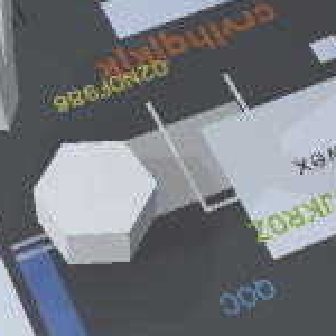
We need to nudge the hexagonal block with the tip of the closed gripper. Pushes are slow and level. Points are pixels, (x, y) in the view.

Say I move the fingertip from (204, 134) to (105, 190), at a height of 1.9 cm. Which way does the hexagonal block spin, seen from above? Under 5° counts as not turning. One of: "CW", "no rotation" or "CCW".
no rotation
